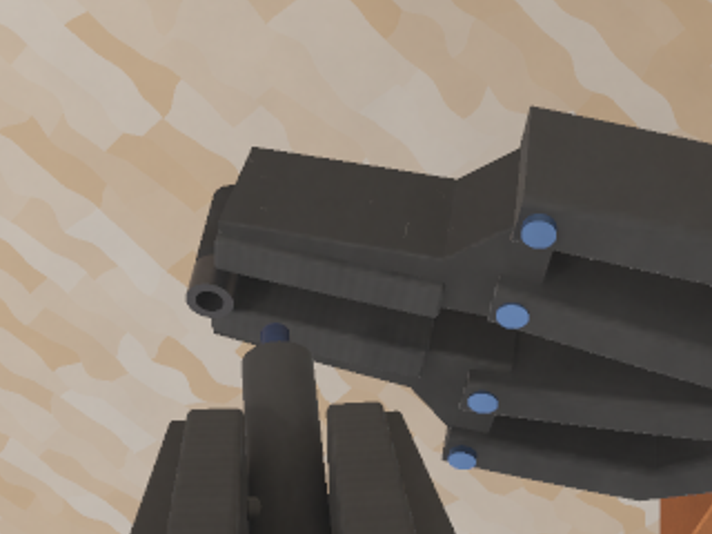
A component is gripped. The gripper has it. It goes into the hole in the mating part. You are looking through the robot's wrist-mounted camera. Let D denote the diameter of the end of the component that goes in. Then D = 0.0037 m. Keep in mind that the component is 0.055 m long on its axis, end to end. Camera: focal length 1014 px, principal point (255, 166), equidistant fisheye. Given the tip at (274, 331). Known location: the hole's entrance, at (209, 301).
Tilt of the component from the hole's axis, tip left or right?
left

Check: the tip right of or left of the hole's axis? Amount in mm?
right, 9.4 mm

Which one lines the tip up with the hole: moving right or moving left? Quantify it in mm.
left, 9.4 mm

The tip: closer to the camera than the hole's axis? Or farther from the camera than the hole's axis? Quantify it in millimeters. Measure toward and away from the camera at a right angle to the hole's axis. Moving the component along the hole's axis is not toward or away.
closer, 12.4 mm

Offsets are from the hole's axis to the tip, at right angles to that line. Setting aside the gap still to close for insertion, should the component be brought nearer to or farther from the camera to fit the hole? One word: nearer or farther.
farther

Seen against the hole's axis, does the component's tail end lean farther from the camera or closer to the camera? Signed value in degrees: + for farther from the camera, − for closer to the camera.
2

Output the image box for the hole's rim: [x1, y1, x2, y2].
[195, 291, 223, 311]

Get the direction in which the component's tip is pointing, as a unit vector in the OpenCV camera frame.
[-0.05, -0.67, 0.74]

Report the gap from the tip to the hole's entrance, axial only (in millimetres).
14.0 mm

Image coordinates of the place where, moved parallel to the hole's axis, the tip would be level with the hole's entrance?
(288, 255)

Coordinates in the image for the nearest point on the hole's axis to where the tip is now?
(191, 375)
